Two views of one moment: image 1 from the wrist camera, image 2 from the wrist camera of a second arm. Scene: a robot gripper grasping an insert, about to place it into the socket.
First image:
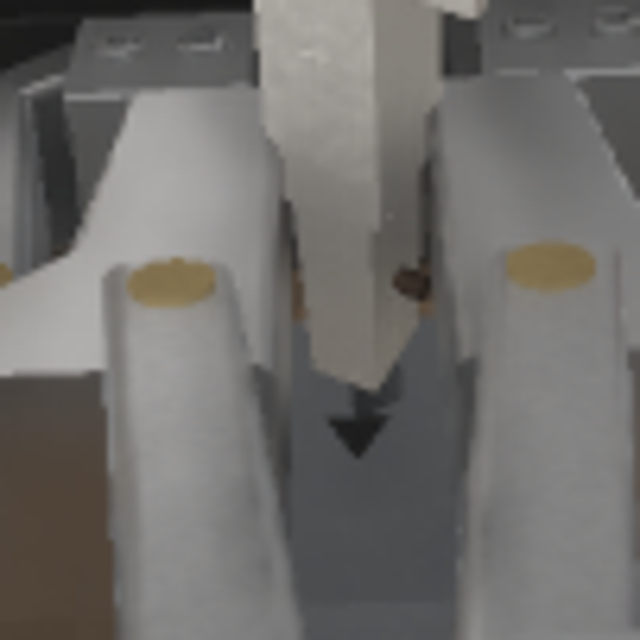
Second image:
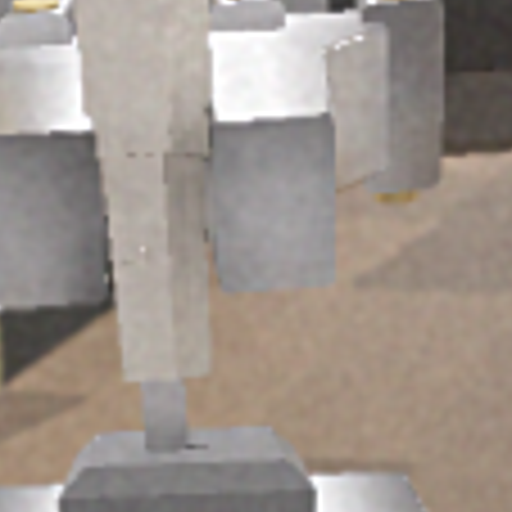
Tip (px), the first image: [368, 400]
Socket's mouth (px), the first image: [357, 430]
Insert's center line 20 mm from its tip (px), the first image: [359, 206]
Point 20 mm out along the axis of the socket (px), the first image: [338, 225]
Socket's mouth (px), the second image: [182, 447]
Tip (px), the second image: [173, 449]
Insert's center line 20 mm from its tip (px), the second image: [156, 207]
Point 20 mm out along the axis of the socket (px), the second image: [173, 209]
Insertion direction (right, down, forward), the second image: [0.04, 0.99, 0.14]
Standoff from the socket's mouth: 0.2 mm
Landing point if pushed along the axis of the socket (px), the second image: [173, 451]
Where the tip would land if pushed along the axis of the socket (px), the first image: [368, 402]
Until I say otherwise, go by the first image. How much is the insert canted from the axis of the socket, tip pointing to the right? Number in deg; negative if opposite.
-1
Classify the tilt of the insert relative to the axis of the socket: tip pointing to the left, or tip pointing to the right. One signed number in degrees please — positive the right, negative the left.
-1
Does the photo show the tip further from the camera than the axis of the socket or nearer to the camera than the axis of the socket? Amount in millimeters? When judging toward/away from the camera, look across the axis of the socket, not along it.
2.5 mm further
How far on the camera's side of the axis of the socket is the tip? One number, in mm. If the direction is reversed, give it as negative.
-2.5
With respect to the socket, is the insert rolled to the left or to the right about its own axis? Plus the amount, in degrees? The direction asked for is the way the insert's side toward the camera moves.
Unclear from this view: probably between 34 degrees left and 0 degrees. I'd look again from closer, or from another side.
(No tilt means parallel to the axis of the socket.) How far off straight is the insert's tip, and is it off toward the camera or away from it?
3°, away from the camera
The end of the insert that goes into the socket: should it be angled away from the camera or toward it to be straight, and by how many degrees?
Toward the camera, 3°
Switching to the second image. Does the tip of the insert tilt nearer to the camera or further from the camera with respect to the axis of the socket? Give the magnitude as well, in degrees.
3 degrees nearer
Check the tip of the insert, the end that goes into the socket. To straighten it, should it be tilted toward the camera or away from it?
Away from it
